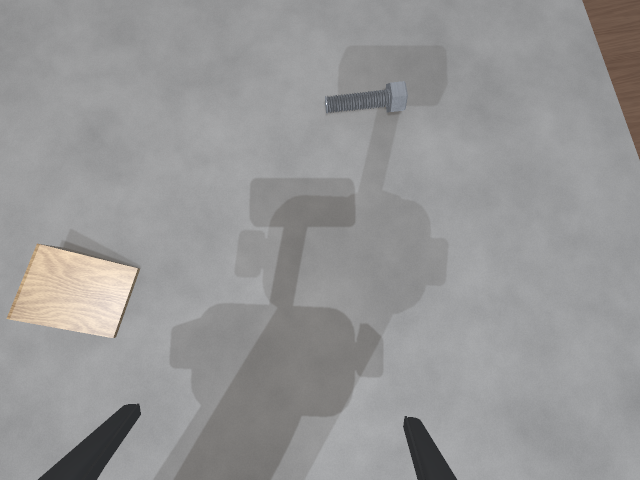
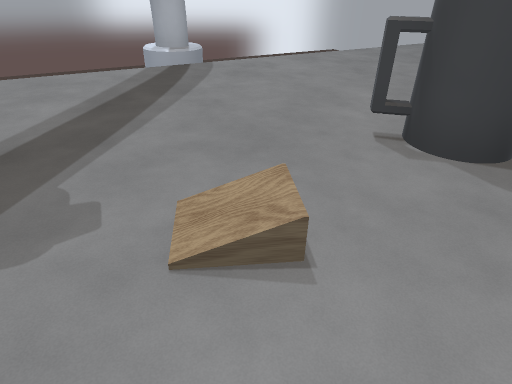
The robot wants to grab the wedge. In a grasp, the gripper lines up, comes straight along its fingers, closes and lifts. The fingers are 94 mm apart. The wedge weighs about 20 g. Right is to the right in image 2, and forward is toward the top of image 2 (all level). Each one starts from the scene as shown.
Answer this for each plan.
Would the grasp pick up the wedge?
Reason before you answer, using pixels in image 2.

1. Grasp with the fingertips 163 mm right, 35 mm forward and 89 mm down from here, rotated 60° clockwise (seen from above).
Open fingertips: (210, 167) and (358, 233)
Their height above the table: 6 mm
Way in: clear.
The fingers overlap it by 17 mm from their tips.
They meet a corner or a slope.
That's too steep for friction to hold.
Answer: No.

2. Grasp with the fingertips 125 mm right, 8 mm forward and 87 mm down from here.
Open fingertips: (72, 241) and (287, 203)
Their height above the table: 8 mm
Way in: a finger hits the wedge at (284, 169).
Answer: No.
